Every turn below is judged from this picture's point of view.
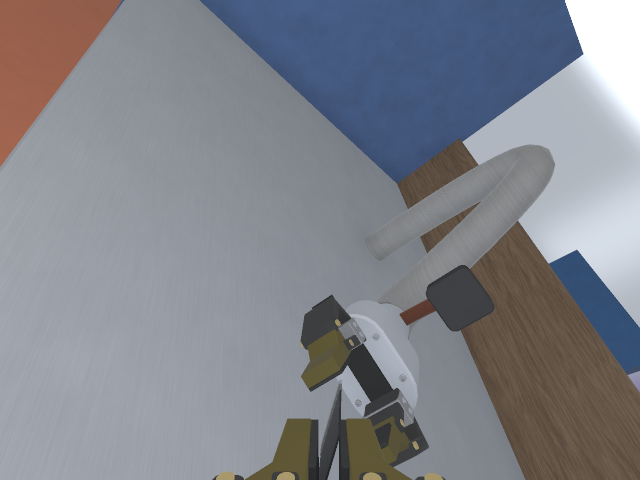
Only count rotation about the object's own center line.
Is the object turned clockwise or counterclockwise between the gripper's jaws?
Clockwise
